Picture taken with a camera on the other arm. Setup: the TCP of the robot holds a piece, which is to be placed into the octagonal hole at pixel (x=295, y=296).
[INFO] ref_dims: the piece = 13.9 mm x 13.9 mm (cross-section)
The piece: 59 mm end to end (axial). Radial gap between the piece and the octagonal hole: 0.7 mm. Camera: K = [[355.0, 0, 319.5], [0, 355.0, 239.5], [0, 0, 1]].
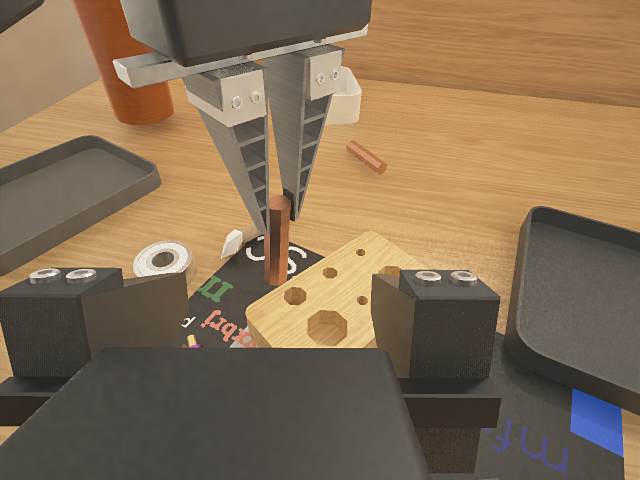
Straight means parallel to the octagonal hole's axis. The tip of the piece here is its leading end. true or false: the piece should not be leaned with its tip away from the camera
false

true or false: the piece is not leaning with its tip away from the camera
true

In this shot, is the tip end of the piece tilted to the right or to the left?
It's tilted to the left.

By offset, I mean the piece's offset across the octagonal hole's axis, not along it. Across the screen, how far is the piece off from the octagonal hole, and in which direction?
12 mm to the left
